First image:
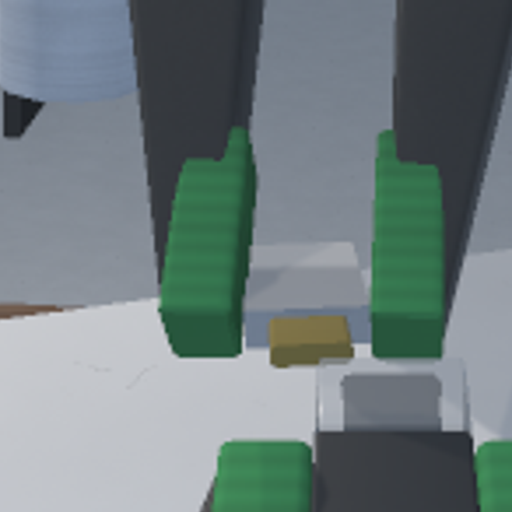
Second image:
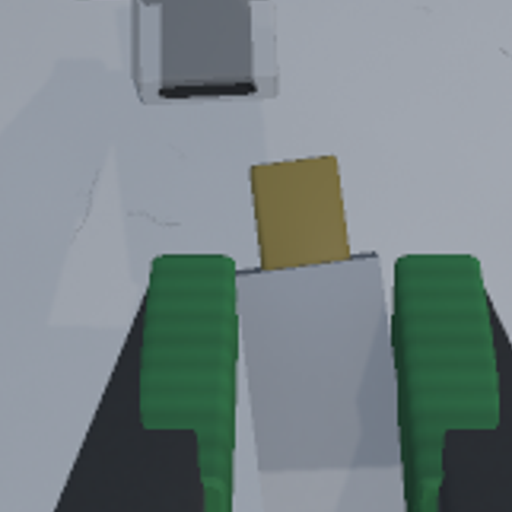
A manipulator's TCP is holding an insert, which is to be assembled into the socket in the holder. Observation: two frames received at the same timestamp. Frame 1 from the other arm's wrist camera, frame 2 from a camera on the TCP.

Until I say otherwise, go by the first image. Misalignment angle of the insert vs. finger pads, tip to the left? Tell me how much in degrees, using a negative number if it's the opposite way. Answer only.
-7

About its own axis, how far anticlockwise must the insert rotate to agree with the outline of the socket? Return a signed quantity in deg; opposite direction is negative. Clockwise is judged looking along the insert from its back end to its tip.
1

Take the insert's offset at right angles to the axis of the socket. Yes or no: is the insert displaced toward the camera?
No

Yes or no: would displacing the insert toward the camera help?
Yes

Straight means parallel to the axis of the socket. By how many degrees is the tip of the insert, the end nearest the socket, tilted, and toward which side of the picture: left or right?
4° to the right

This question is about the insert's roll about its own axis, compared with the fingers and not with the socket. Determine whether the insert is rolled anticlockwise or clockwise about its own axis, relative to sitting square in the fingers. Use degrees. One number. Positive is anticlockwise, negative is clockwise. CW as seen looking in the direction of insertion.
-2

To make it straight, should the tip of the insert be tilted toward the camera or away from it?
The tip should be tilted 18° away from the camera.

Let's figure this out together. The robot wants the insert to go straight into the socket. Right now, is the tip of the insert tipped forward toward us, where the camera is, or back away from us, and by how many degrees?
Forward toward us, 18 degrees.
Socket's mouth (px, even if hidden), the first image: (391, 388)
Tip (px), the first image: (311, 355)
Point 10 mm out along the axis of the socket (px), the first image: (389, 328)
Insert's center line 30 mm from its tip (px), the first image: (302, 278)
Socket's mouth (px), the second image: (207, 90)
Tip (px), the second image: (292, 160)
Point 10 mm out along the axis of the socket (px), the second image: (210, 192)
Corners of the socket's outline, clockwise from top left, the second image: (159, 88), (253, 83), (254, 93), (162, 98)
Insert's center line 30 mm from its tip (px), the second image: (335, 490)
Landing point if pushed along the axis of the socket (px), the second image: (288, 90)
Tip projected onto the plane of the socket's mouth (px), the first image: (309, 398)
